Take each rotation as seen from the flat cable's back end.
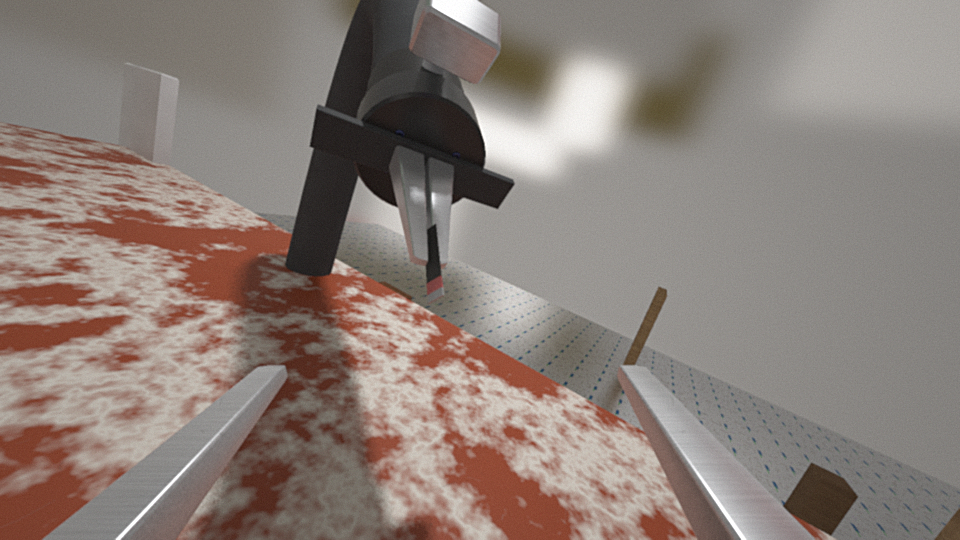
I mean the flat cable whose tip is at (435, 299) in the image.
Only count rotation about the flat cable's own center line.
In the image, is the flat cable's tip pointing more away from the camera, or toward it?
toward
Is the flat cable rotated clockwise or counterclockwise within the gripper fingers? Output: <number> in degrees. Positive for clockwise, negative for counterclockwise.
-27.4
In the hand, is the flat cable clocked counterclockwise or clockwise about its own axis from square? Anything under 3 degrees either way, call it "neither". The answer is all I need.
counterclockwise
